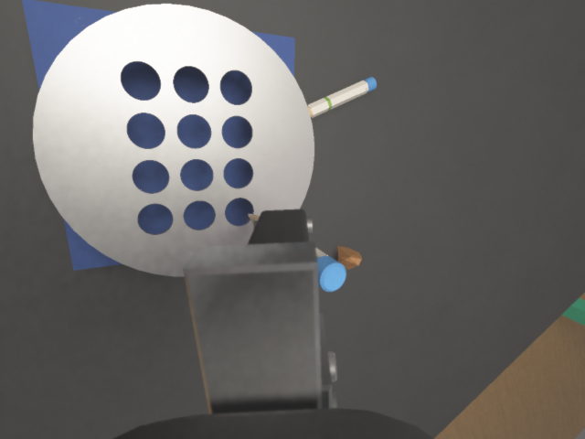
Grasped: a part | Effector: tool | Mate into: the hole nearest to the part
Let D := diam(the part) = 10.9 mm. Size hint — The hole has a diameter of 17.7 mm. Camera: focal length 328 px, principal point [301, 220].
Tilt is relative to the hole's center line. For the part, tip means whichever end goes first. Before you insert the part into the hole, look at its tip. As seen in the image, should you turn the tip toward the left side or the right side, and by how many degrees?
The right side, 2.9 degrees
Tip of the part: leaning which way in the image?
Left
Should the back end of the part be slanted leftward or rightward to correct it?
It should be slanted leftward.
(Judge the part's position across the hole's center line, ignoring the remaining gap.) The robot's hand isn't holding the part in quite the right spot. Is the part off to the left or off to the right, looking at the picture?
It's off to the right.
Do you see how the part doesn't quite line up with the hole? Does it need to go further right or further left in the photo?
It needs to go further left.
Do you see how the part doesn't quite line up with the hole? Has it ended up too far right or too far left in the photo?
It's ended up too far right.
